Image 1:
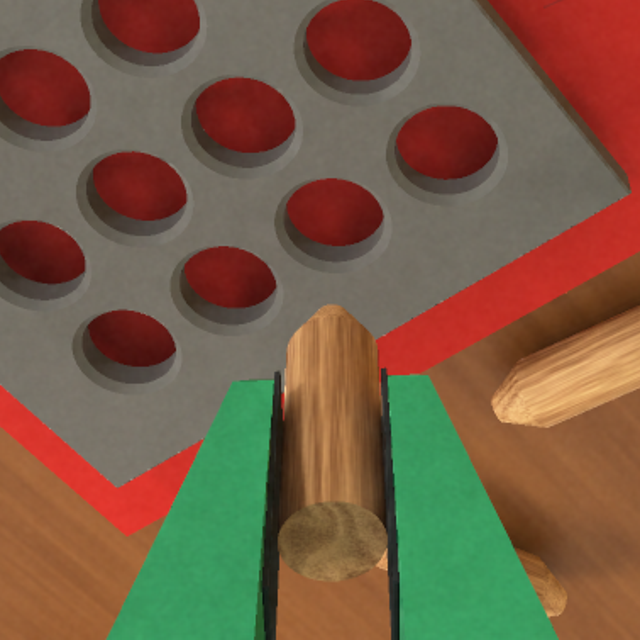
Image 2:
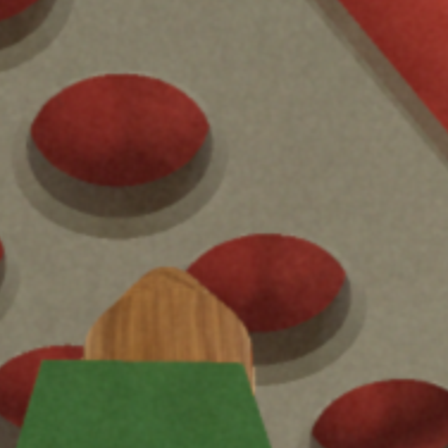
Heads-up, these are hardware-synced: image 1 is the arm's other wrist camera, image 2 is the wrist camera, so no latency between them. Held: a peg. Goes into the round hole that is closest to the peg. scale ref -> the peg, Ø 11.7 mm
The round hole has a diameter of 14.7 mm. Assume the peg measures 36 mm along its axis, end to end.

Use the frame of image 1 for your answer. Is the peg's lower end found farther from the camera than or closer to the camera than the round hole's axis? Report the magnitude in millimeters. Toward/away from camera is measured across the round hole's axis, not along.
3.0 mm farther
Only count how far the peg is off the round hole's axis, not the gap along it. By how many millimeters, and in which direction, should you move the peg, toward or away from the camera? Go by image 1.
3.0 mm toward the camera
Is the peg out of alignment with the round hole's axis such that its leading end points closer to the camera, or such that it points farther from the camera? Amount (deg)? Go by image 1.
2° farther
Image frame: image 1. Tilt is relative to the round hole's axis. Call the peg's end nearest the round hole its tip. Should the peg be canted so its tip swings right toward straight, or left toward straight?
Right
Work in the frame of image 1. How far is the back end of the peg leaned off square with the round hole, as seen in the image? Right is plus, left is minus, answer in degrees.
5°
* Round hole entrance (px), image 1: x=333, y=225
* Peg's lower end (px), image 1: x=332, y=317
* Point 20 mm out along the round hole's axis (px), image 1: x=320, y=319
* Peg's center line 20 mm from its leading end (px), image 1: x=332, y=429
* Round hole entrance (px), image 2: x=120, y=156
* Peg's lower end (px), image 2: x=166, y=291
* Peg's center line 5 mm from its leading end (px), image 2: x=167, y=337
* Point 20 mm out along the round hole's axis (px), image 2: x=122, y=344
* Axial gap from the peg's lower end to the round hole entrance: 15.9 mm
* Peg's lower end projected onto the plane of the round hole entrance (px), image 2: x=160, y=146
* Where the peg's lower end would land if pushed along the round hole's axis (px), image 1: x=341, y=243
